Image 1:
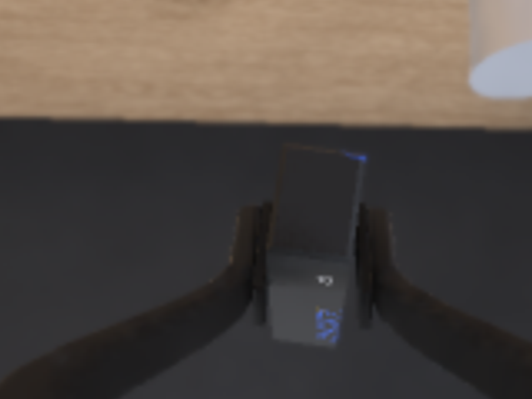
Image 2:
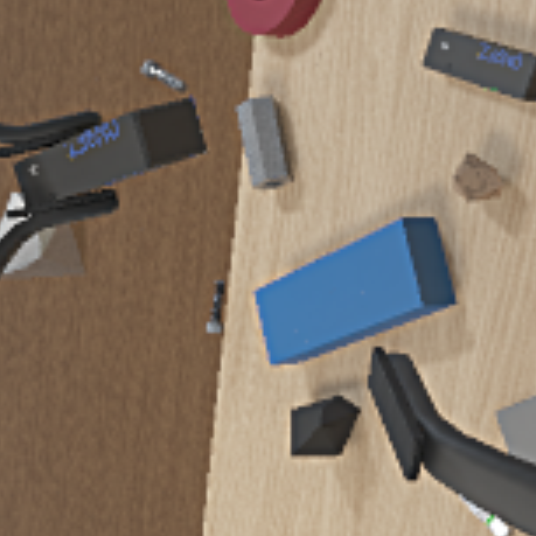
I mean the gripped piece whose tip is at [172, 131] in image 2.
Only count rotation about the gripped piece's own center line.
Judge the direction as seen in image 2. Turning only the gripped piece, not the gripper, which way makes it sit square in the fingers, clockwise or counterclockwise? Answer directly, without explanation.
clockwise
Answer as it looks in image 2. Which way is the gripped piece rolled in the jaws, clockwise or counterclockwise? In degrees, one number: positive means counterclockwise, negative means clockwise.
6.8
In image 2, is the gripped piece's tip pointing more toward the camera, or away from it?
toward
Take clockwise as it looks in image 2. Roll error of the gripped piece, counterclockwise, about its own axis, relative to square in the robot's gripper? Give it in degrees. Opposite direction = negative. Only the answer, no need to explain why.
6.8
